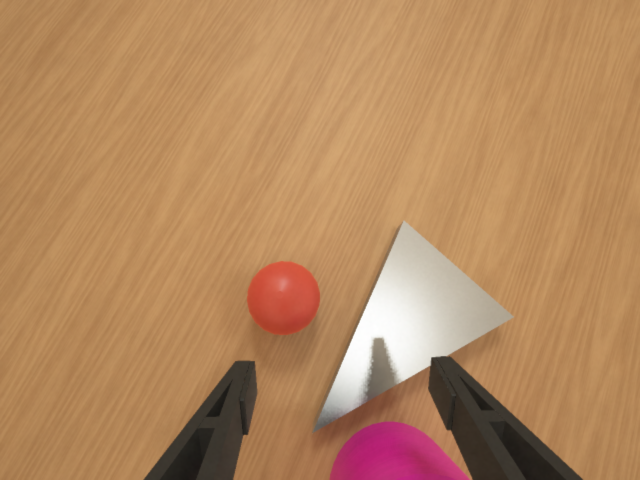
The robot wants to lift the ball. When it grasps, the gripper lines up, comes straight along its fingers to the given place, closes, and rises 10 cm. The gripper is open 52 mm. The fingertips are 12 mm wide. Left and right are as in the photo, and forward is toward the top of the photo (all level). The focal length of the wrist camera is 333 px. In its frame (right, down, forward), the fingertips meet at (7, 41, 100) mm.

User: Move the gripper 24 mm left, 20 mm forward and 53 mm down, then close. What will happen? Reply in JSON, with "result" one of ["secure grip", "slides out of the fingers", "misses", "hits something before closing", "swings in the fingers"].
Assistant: {"result": "secure grip"}
